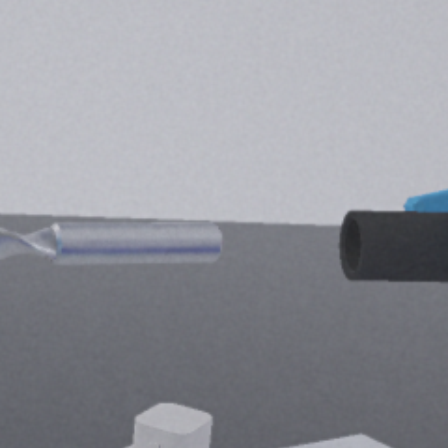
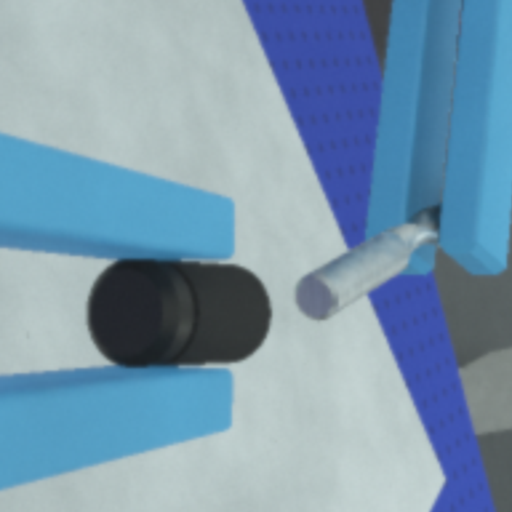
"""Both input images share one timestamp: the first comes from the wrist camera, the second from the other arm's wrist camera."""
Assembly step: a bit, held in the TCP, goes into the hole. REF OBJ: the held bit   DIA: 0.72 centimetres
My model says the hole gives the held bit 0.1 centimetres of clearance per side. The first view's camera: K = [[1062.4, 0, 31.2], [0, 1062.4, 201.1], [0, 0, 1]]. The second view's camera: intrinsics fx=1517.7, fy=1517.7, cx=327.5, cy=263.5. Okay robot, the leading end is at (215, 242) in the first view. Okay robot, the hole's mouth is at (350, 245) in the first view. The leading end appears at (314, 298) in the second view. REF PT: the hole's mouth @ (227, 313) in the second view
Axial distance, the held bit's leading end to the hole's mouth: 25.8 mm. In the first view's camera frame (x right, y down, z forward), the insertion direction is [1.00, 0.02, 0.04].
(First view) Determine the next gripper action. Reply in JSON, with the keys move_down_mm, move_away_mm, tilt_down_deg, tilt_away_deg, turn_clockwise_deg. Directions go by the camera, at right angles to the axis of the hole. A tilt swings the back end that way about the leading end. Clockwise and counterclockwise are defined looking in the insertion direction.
{"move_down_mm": 0.1, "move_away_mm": 2.4, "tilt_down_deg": -2, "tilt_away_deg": 15, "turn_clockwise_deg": 0}
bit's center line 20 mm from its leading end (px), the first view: (112, 243)
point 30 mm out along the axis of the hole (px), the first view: (189, 242)
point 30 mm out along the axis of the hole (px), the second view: (326, 314)
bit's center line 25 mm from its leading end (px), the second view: (376, 260)
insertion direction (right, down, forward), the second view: [-0.43, -0.03, -0.90]
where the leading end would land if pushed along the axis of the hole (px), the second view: (228, 295)
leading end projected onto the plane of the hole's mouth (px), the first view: (355, 244)
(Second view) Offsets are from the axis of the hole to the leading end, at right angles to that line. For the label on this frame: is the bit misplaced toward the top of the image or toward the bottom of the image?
Top
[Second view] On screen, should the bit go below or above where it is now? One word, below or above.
below
